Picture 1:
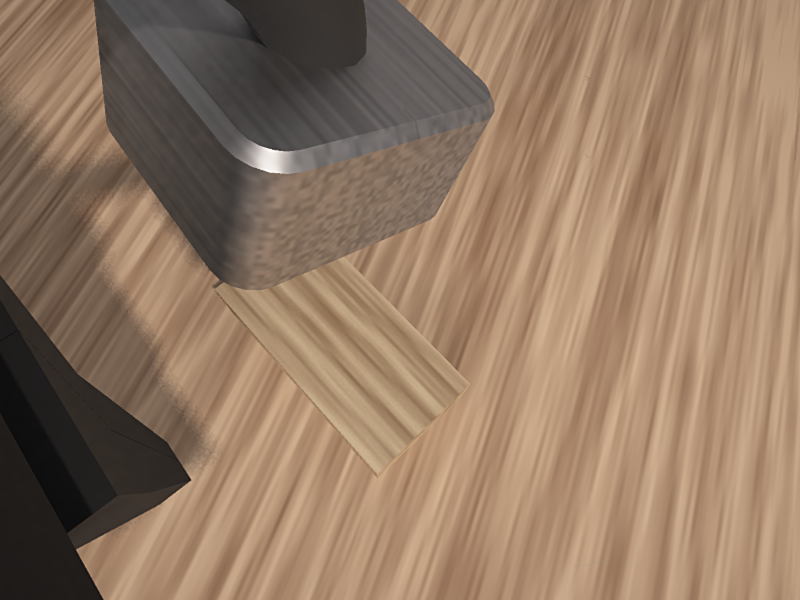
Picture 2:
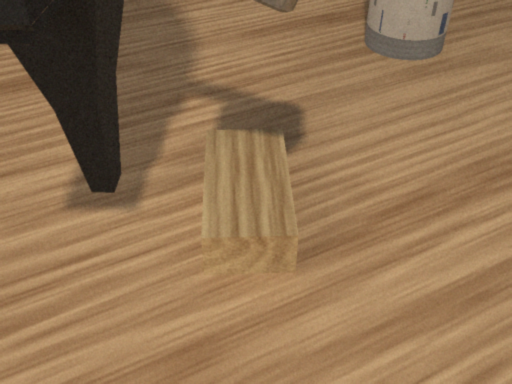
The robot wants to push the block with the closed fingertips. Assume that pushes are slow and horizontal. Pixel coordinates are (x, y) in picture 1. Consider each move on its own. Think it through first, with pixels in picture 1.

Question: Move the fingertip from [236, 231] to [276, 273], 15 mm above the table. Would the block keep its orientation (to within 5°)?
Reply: Center of mass: [341, 345]
The line of the push goes through the center of mass.
That leaves almost no lever to turn it.
Answer: Yes.

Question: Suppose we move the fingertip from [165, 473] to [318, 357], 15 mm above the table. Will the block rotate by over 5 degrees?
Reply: Center of mass: [341, 345]
The line of the push goes through the center of mass.
That leaves almost no lever to turn it.
Answer: No

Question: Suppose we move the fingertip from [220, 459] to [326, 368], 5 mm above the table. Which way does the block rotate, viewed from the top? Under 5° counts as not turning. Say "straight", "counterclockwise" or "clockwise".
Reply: Center of mass: [341, 345]
Looking along the push, its line passes 1 mm right of the center of mass.
That leaves almost no lever to turn it.
Answer: straight

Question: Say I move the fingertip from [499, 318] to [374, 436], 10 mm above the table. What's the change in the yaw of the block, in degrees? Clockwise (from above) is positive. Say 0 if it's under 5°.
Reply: Center of mass: [341, 345]
Looking along the push, its line passes 29 mm left of the center of mass.
Pushing on the left turns it clockwise.
Answer: 40

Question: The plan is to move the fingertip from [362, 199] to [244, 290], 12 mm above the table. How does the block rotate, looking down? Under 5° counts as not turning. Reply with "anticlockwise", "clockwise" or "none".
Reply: Center of mass: [341, 345]
Looking along the push, its line passes 37 mm right of the center of mass.
Pushing on the right turns it counterclockwise.
Answer: anticlockwise
